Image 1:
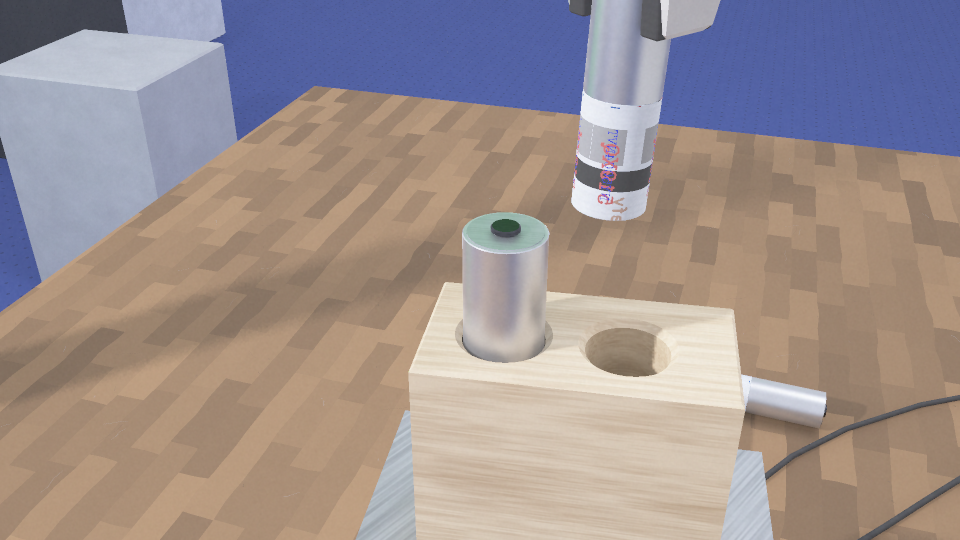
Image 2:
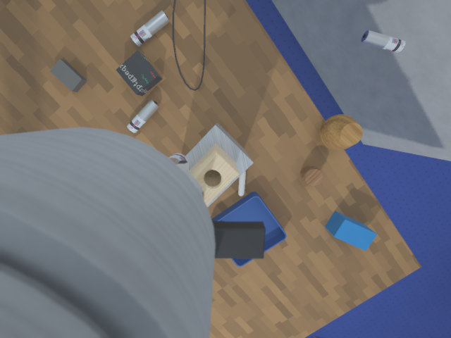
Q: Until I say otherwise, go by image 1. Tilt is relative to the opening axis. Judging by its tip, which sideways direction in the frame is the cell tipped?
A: Left
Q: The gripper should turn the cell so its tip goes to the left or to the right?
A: So the tip goes to the right.
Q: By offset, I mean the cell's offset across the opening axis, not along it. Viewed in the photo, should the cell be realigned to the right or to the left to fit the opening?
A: Right
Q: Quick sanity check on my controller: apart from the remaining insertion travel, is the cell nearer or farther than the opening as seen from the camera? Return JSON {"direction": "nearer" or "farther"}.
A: {"direction": "farther"}
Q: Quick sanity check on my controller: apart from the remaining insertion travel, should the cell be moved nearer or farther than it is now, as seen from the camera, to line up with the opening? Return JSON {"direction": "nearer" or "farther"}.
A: {"direction": "nearer"}
